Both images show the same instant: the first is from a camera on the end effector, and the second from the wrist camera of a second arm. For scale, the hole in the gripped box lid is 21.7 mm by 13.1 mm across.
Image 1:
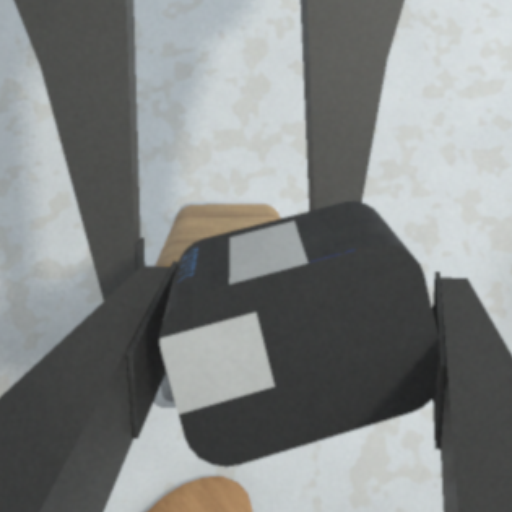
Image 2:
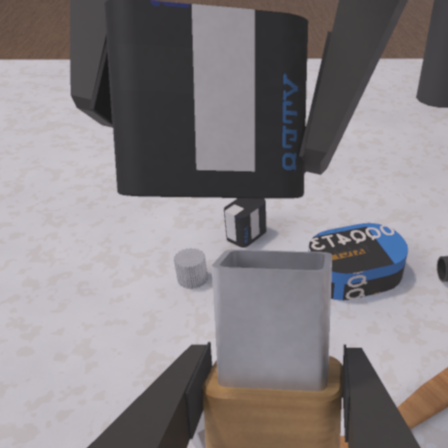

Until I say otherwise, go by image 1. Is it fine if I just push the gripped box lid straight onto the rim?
No. Tilt the gripped box lid's back end 4.2° up in the image, pivoting on its leading end. Twist it 14.1° clockwise, as seen from its back end. Move the gripped box lid 7.4 mm left and 12.6 mm down in the image. Then push it straight on.

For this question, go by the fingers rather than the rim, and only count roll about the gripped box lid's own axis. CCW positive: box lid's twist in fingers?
+15.1°

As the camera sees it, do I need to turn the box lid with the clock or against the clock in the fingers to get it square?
with

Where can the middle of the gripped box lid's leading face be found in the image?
(291, 287)

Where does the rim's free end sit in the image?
(230, 359)

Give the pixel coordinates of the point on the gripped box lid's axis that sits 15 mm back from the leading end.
(300, 325)

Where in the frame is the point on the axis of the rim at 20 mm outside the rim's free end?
(231, 407)

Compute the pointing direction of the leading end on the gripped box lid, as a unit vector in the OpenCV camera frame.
[-0.19, -0.08, 0.98]

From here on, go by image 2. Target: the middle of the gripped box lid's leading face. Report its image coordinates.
(214, 192)

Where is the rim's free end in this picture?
(274, 259)

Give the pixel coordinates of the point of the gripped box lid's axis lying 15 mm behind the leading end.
(212, 89)

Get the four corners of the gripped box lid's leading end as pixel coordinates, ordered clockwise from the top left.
(110, 196), (133, 186), (291, 189), (308, 199)

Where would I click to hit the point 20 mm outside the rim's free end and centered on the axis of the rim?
(273, 149)

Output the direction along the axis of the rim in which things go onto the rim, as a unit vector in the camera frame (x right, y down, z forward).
[-0.02, 0.95, 0.32]

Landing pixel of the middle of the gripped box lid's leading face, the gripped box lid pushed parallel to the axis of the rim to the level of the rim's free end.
(218, 280)

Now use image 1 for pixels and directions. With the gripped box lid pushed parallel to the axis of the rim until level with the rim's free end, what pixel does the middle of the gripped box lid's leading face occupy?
(284, 266)

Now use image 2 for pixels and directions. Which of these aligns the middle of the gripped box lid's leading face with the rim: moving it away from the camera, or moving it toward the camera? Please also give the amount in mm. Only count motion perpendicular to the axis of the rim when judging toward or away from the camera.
11.0 mm away

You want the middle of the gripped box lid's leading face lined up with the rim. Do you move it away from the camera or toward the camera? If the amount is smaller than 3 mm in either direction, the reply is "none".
Away
